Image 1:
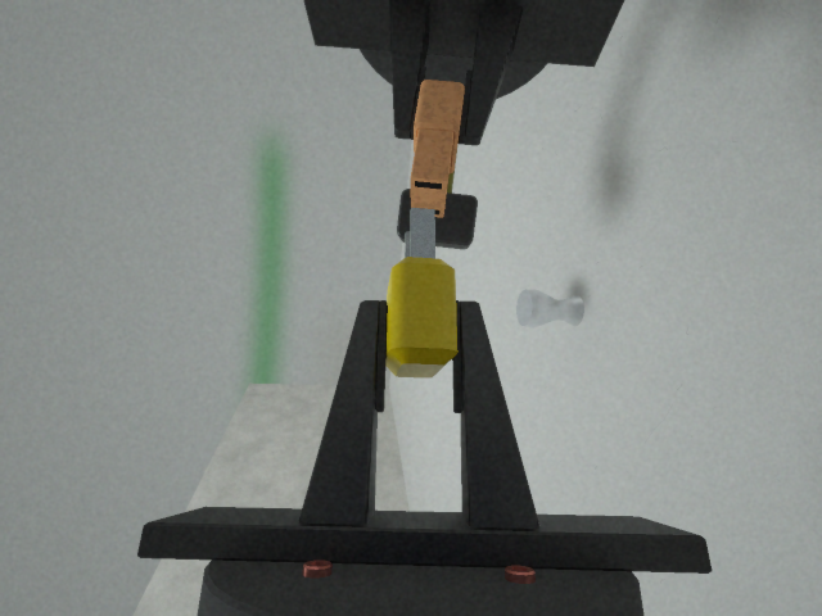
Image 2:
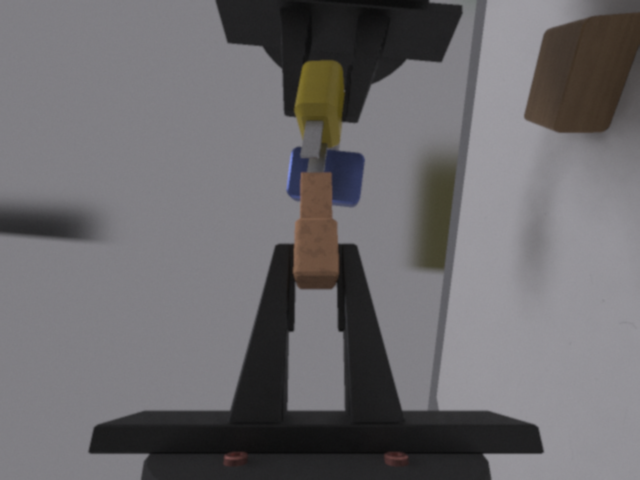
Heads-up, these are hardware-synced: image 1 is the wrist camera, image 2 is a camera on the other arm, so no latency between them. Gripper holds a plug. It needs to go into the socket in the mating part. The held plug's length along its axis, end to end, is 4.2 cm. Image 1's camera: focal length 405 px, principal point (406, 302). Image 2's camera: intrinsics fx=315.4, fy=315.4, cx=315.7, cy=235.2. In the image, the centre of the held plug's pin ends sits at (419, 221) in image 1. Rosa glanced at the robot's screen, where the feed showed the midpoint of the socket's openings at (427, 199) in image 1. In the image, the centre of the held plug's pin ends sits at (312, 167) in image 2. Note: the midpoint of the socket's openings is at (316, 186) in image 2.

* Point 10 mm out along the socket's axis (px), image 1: (423, 229)
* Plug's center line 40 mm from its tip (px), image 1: (418, 363)
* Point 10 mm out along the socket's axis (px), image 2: (316, 162)
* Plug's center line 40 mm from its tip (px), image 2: (325, 84)
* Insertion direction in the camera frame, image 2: [0.00, 0.93, -0.37]
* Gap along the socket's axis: 8.3 mm
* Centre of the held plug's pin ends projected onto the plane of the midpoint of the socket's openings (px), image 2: (312, 187)
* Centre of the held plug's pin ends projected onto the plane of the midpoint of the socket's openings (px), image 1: (423, 196)
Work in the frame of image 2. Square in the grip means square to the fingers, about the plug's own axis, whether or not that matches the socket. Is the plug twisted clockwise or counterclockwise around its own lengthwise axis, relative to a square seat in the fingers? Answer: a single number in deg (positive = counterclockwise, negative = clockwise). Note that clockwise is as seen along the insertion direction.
-8
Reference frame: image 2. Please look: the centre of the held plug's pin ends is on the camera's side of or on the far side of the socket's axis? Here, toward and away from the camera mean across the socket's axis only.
Far side
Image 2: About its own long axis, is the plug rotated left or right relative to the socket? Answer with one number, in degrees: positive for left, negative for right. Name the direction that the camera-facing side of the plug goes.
8
